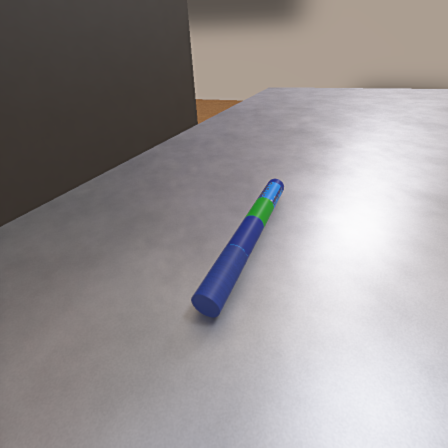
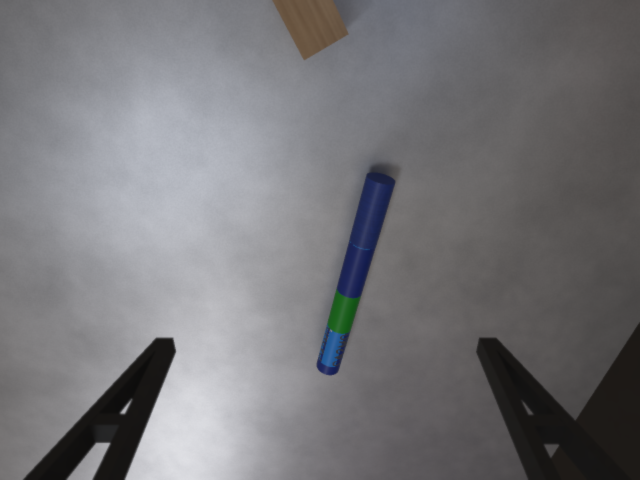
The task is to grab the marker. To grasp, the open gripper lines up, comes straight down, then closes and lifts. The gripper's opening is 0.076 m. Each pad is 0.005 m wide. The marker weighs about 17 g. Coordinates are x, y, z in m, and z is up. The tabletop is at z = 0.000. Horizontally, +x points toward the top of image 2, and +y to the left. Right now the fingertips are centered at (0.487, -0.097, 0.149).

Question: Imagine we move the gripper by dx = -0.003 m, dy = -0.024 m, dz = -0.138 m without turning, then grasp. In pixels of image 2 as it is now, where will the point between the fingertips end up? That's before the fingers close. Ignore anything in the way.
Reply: (370, 167)

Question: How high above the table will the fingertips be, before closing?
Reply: 0.011 m

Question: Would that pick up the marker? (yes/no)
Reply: no
